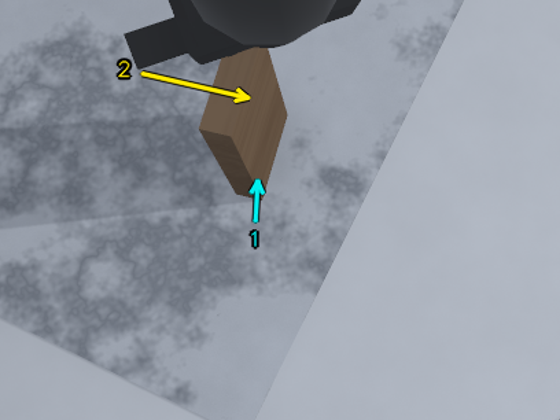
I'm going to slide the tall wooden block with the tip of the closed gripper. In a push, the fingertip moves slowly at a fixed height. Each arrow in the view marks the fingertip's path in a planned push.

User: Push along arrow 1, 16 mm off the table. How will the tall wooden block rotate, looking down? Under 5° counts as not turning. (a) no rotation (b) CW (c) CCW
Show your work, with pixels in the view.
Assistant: The push goes from (255, 220) to (257, 181).
In the view, it goes mostly up.
The center of mass is at (248, 121). Projected to the push's height, it's at (258, 145).
The push's line passes through the center of mass.
Pushing up, through the center of mass, slides it with almost no turn.
Answer: a
